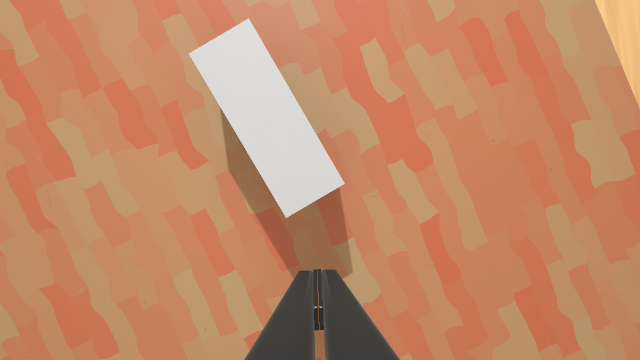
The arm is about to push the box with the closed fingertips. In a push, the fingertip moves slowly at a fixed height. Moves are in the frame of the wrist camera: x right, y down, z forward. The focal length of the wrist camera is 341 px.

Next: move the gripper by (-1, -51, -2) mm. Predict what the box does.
It slides, and turns counterclockwise by about 5° (seen from above).

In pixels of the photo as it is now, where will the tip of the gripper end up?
(316, 163)

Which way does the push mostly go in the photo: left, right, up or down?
up

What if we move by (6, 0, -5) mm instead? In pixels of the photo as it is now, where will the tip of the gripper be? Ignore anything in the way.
(330, 282)

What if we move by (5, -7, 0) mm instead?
(328, 262)
